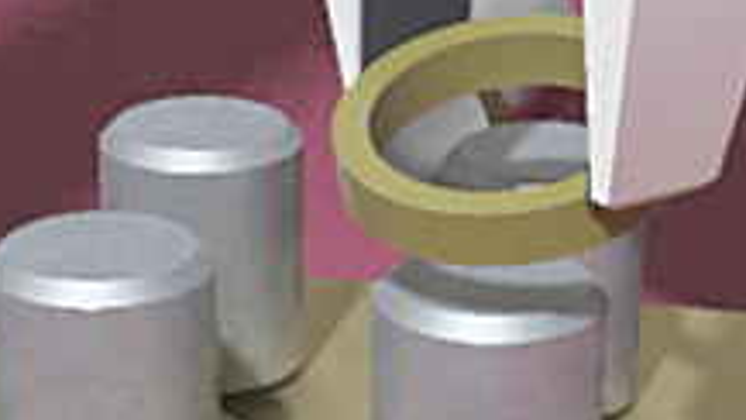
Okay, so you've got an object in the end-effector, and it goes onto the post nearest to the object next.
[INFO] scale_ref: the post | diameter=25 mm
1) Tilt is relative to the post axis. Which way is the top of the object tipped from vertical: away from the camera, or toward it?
toward
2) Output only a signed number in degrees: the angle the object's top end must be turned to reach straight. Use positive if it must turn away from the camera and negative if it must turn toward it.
15.2
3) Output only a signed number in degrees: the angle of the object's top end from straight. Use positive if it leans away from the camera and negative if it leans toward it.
-15.2
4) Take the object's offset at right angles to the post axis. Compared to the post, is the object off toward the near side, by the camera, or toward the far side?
Toward the far side, 2.0 mm.
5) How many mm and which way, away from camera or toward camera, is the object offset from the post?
2.0 mm away from the camera.
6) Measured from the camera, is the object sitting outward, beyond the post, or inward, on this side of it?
Outward
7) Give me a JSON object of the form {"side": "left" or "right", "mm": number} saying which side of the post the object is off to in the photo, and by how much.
{"side": "right", "mm": 2.2}
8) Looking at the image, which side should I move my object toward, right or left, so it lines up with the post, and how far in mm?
Left, 2.2 mm
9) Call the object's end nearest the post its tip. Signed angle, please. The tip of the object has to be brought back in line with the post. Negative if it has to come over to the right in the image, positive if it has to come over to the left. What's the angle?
7.8°
